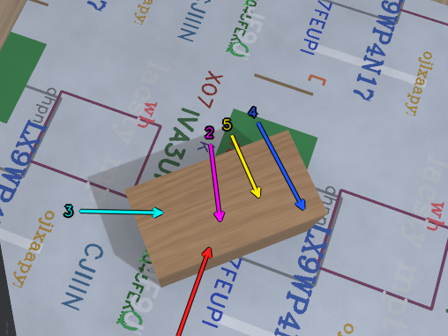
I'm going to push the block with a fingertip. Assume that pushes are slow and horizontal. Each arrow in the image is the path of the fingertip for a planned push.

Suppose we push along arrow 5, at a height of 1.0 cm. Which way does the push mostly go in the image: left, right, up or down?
down

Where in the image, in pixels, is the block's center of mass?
[222, 211]

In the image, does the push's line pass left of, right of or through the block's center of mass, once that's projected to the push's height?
Right of it

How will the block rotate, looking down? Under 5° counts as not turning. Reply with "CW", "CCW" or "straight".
CW
